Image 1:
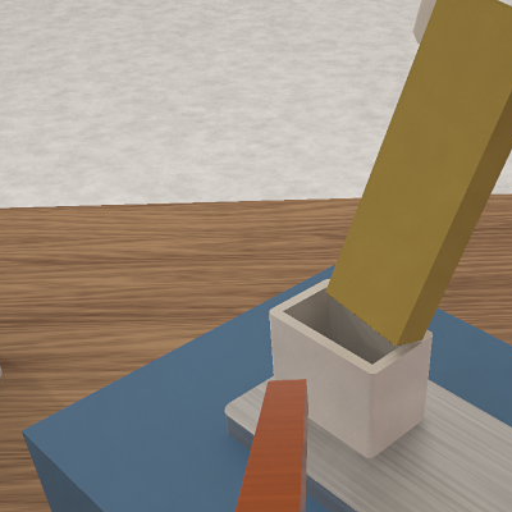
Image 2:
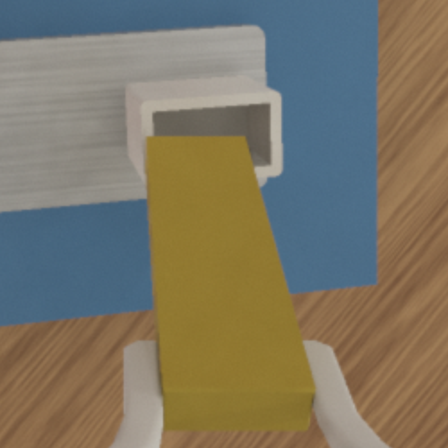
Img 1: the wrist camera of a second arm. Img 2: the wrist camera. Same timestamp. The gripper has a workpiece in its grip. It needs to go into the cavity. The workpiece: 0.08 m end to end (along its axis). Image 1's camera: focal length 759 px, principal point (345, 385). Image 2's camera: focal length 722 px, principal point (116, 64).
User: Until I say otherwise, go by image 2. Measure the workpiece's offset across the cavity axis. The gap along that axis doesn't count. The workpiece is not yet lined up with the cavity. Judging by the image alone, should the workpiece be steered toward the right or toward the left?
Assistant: Toward the right
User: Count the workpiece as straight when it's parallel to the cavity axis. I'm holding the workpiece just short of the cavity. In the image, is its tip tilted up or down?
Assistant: Up
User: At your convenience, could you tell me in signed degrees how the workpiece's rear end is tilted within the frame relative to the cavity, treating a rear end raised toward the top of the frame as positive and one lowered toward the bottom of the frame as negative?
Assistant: -20°
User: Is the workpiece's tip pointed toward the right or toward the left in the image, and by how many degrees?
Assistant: Toward the right, 7°
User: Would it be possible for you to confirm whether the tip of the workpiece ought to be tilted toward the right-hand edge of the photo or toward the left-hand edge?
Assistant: It ought to be tilted toward the left-hand edge.
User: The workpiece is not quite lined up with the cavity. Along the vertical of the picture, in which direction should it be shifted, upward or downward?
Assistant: Upward
